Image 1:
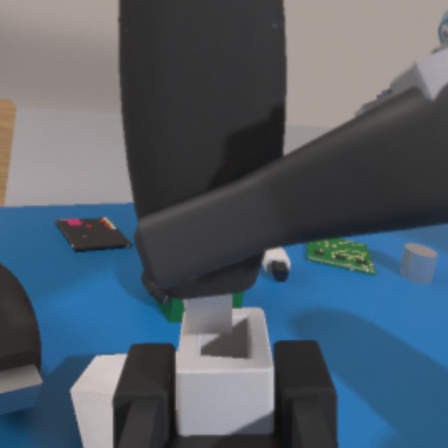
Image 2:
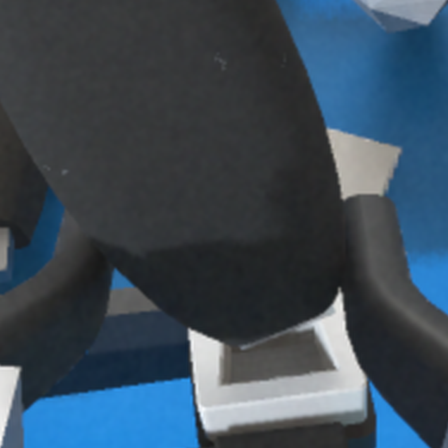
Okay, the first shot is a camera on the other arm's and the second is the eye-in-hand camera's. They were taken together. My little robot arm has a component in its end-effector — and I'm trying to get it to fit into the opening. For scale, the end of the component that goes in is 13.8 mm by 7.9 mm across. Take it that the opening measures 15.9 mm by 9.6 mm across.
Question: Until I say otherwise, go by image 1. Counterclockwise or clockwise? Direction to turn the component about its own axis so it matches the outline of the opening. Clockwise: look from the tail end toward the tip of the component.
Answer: Clockwise

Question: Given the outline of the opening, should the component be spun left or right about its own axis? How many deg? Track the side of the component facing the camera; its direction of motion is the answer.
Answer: 9° left

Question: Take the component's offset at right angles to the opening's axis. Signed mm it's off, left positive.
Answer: 3.4 mm

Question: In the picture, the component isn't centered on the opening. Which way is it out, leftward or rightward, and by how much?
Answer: Leftward, 3.4 mm

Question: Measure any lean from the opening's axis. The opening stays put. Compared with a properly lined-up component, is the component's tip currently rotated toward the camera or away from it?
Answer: The tip is rotated 11° away from the camera.

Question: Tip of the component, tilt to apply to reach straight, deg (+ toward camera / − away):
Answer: 11°

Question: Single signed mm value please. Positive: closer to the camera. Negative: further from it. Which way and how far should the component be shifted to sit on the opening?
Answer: 1.8
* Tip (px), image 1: (205, 314)
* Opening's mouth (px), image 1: (224, 335)
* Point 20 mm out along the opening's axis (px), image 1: (222, 232)
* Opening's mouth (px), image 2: (273, 344)
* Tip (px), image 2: (280, 309)
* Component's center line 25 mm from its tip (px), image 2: (230, 214)
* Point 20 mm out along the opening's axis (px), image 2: (263, 270)
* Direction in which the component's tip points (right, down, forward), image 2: [0.37, 0.51, 0.78]
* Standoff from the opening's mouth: 3.4 mm
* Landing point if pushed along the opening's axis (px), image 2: (282, 321)
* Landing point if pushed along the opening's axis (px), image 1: (206, 331)

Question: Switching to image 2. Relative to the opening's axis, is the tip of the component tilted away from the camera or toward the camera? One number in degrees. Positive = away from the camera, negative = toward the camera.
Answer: 0
